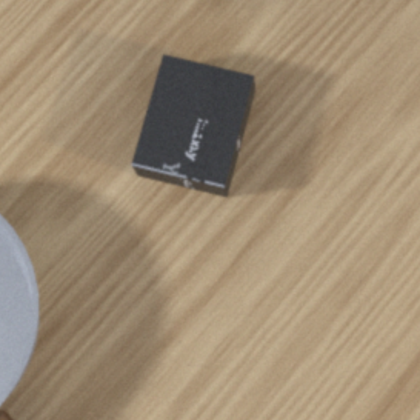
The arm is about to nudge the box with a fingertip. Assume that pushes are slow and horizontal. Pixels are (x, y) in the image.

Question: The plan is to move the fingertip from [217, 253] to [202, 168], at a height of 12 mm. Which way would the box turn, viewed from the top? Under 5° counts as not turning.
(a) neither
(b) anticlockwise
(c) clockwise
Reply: a
